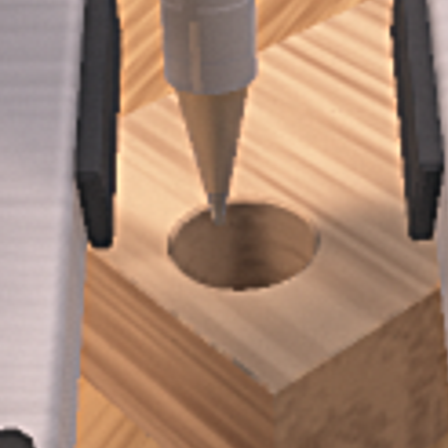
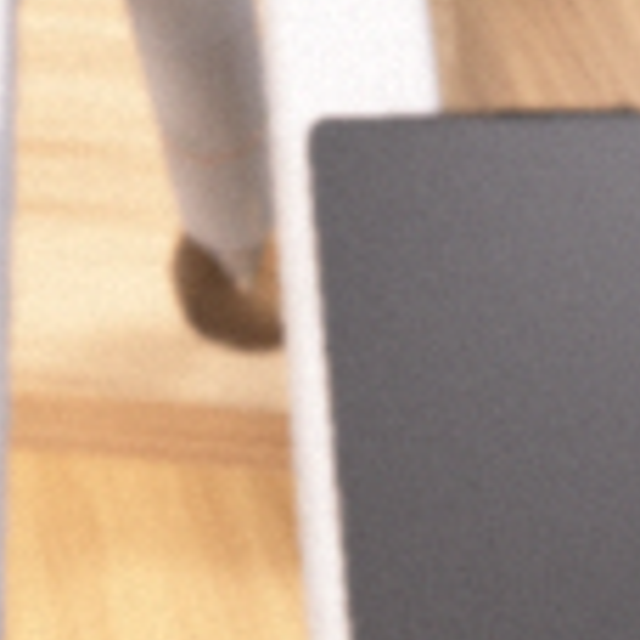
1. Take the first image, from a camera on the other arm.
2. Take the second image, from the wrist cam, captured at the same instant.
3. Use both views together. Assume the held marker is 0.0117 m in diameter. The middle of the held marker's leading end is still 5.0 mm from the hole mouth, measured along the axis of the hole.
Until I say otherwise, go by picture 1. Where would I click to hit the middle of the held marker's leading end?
[218, 222]

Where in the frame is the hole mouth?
[243, 240]

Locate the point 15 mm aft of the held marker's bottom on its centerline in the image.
[213, 122]

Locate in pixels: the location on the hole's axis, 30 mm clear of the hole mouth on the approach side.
[232, 48]

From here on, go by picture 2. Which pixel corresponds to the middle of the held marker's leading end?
[247, 286]

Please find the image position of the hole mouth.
[251, 268]

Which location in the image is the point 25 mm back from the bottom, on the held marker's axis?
[227, 184]

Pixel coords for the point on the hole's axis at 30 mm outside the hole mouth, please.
[245, 165]

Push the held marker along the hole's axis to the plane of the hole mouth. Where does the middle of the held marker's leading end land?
[248, 300]

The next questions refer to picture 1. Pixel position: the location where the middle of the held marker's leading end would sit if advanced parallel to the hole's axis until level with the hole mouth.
[220, 252]

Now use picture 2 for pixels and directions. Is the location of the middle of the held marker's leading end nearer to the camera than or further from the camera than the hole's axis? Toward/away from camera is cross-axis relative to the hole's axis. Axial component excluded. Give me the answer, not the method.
nearer

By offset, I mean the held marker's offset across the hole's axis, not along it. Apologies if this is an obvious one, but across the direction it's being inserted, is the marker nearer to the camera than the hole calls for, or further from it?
nearer

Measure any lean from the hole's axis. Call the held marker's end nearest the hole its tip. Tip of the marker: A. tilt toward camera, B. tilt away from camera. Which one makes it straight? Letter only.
B

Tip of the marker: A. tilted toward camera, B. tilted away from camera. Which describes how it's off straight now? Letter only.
A

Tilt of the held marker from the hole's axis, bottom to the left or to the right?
right
